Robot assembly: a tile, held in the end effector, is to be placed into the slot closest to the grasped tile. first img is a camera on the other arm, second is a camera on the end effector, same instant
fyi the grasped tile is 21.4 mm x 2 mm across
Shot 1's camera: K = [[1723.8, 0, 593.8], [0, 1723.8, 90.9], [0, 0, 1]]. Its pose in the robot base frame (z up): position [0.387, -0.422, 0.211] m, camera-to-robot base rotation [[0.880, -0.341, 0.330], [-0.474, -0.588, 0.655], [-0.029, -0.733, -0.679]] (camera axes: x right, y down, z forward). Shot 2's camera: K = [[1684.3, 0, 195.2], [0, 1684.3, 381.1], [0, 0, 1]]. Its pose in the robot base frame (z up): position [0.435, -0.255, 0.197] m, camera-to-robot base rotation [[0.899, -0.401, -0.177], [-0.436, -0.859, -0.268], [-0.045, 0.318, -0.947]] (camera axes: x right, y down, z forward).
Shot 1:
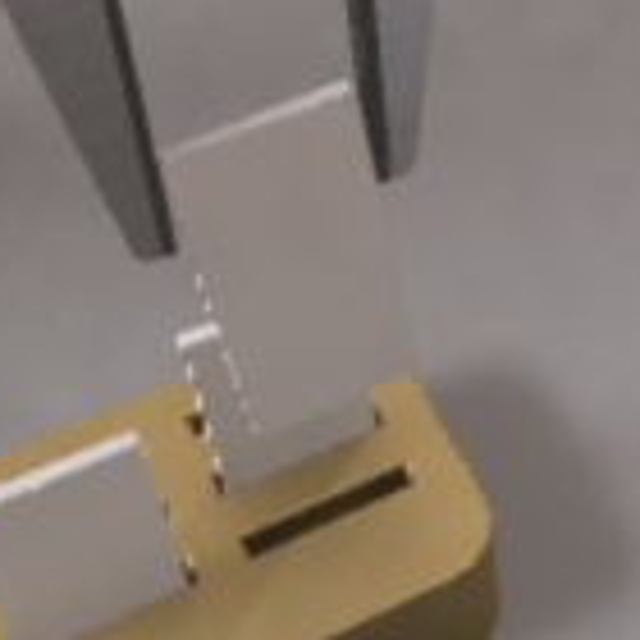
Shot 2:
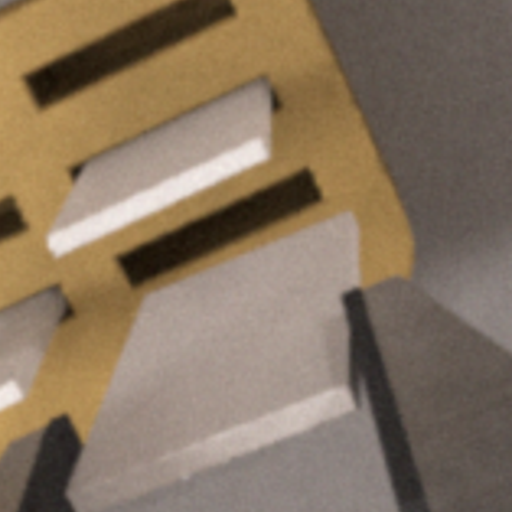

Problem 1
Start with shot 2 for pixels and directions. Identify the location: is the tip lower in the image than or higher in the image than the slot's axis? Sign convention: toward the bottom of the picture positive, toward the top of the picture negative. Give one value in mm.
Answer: -1.8

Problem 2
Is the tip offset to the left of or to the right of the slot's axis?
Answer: Right

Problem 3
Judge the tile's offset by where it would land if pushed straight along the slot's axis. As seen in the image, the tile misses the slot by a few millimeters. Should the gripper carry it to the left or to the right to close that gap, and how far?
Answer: To the left, 3.7 mm

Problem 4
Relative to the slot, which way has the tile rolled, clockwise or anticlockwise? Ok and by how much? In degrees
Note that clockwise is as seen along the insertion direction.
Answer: 1° clockwise

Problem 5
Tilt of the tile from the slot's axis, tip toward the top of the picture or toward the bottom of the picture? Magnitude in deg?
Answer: 1° up

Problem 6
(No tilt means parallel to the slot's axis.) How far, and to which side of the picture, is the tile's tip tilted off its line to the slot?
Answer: 3° to the right

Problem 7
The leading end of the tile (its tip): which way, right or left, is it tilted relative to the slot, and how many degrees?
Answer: Right, 3°
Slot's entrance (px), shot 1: (328, 508)
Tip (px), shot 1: (337, 398)
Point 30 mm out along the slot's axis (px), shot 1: (294, 363)
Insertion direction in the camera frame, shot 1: [0.03, 0.73, 0.68]
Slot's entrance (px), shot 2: (219, 229)
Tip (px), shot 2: (250, 262)
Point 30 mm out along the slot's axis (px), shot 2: (208, 306)
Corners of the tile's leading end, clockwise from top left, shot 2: (145, 295), (350, 209), (359, 228), (154, 313)
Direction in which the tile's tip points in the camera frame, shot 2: [0.09, -0.34, 0.94]
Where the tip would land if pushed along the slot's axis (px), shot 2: (253, 214)
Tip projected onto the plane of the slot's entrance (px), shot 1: (358, 495)
